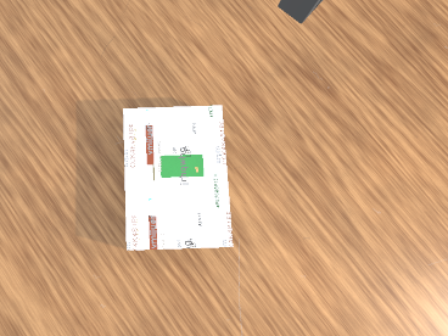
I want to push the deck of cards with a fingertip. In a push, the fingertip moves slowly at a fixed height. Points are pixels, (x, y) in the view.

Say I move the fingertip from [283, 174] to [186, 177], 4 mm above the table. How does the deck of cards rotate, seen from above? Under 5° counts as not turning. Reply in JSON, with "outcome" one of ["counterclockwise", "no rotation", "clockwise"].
{"outcome": "no rotation"}

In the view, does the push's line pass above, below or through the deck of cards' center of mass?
Through it

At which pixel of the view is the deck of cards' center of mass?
[174, 177]

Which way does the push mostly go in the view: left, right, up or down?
left
